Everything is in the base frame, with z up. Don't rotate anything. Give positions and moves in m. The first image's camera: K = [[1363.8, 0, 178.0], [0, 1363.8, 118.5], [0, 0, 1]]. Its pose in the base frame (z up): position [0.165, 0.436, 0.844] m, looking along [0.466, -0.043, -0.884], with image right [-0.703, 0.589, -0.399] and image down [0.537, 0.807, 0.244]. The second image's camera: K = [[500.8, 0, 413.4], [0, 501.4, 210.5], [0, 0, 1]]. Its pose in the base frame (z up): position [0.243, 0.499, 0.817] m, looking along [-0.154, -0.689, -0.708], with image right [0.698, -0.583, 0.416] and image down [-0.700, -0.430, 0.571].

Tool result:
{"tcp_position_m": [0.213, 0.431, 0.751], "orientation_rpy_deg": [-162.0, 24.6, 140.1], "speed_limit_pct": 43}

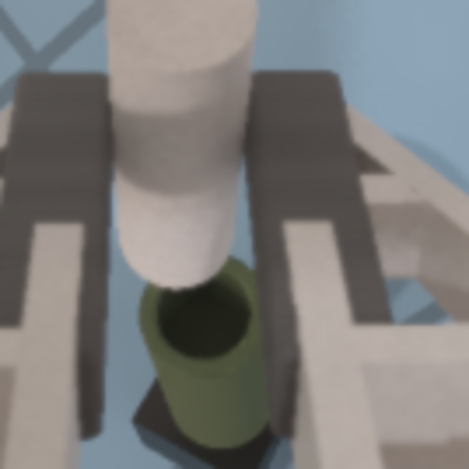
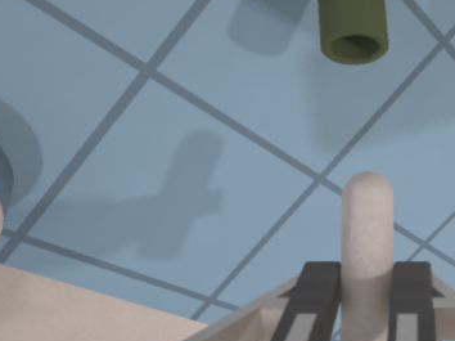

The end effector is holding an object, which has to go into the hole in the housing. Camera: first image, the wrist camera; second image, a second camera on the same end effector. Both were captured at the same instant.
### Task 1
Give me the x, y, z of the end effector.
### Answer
[0.213, 0.431, 0.751]

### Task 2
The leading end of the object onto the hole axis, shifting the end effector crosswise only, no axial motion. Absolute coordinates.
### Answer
[0.212, 0.429, 0.749]

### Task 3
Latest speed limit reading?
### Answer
43%
